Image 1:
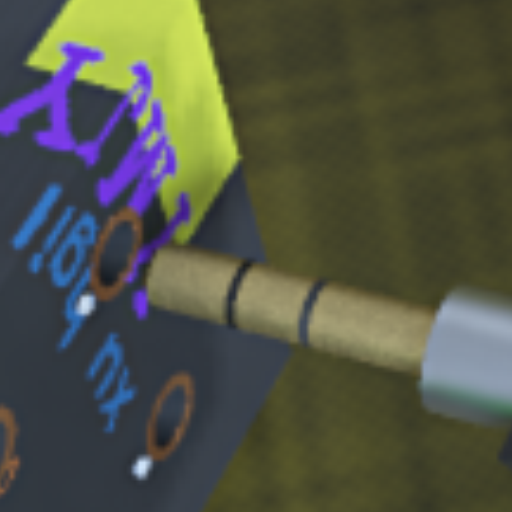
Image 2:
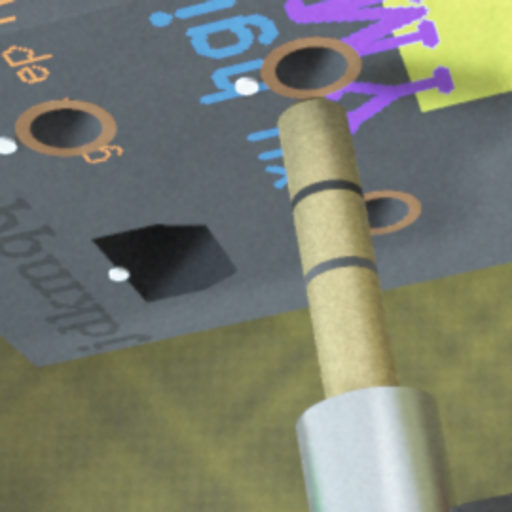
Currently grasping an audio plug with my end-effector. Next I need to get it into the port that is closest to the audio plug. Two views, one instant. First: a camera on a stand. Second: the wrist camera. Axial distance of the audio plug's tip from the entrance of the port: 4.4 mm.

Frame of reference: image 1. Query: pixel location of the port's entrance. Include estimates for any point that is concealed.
(116, 253)
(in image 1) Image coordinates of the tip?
(154, 270)
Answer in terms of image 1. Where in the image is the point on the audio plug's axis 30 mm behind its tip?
(447, 347)
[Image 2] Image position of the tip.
(311, 111)
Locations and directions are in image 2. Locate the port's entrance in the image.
(311, 68)
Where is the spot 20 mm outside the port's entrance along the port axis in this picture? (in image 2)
(339, 265)
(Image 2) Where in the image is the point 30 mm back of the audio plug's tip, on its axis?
(367, 417)
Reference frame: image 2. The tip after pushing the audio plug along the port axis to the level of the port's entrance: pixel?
(305, 70)
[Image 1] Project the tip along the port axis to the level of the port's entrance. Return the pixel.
(113, 258)
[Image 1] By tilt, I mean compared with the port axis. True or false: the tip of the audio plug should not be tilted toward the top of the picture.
False
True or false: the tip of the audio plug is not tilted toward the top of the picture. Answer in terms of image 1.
True
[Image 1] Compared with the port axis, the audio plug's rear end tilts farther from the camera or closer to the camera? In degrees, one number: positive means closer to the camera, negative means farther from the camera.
-1
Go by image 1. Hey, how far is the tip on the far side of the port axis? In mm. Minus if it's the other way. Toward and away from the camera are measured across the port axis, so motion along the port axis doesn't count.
-0.2
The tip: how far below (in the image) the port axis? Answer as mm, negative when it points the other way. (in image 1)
0.5
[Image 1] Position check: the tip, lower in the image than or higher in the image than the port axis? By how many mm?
lower, 0.5 mm
